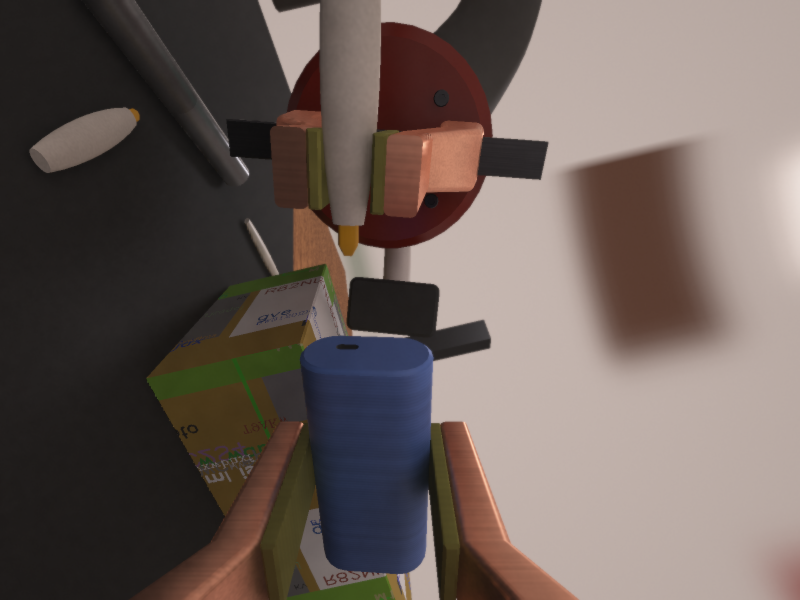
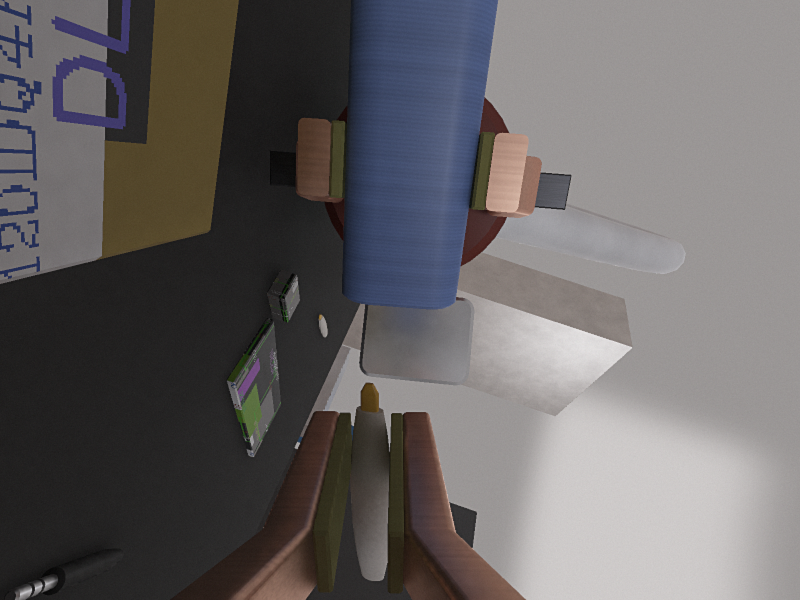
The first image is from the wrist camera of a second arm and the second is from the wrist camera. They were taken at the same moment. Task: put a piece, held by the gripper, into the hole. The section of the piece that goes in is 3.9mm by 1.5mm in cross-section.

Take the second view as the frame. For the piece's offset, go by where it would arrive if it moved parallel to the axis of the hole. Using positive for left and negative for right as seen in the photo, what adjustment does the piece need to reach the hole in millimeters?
-1 mm
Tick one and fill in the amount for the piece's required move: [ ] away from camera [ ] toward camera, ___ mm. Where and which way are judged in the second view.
Away from camera, 10 mm
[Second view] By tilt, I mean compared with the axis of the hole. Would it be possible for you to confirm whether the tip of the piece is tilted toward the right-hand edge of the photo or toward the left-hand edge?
It is tilted toward the left-hand edge.
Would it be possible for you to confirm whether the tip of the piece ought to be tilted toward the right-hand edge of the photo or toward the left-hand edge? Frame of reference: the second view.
It ought to be tilted toward the right-hand edge.
